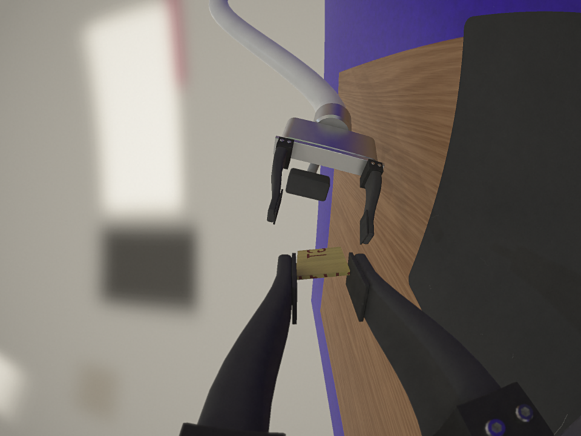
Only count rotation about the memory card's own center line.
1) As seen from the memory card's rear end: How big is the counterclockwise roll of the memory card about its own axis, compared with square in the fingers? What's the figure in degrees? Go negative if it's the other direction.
6
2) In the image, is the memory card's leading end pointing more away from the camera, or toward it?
away
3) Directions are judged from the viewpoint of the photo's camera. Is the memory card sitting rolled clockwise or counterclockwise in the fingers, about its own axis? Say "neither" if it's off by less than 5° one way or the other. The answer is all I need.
counterclockwise
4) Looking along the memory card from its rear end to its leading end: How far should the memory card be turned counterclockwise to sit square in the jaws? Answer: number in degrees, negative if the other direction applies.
-6
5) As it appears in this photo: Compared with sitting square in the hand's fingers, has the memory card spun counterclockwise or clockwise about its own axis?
counterclockwise
